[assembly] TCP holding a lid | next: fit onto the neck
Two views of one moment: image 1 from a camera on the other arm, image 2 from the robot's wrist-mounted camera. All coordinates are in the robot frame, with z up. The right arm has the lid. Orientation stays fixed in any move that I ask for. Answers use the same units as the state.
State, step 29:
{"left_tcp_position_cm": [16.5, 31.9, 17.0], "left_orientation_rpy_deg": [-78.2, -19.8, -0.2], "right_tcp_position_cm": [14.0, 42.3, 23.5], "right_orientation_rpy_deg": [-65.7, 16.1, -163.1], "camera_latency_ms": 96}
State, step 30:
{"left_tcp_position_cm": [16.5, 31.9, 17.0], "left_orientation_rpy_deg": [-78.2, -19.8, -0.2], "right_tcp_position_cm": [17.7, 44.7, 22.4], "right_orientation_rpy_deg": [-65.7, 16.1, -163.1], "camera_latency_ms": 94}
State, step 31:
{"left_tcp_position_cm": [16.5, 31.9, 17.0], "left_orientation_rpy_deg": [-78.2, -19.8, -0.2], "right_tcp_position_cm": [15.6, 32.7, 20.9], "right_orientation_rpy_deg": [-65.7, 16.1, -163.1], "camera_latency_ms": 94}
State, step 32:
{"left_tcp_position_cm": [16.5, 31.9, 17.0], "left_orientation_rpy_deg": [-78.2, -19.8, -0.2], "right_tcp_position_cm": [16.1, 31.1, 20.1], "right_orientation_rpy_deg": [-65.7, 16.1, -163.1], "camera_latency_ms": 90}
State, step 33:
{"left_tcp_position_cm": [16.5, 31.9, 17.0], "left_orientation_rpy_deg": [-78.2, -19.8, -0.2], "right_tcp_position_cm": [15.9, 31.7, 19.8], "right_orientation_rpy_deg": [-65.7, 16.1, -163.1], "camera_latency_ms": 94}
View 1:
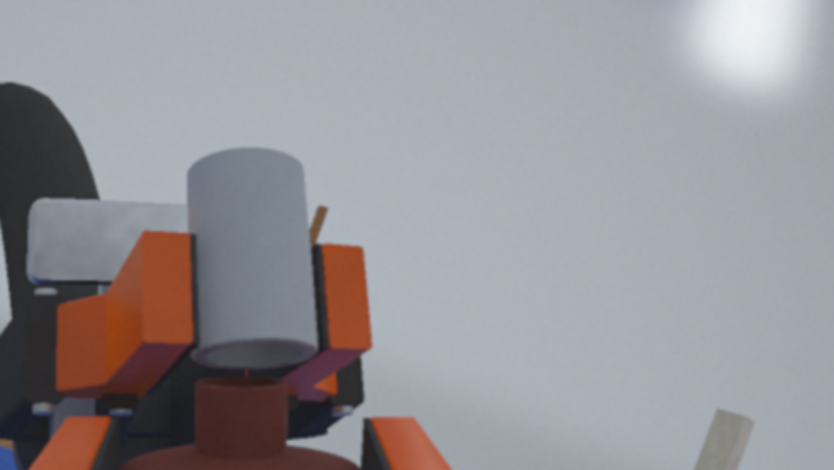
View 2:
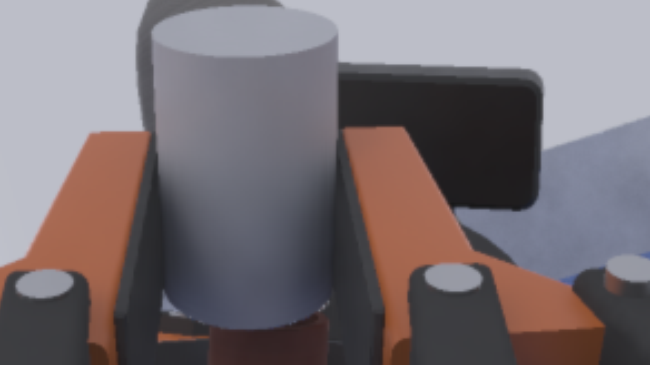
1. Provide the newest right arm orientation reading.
[-65.7, 16.1, -163.1]
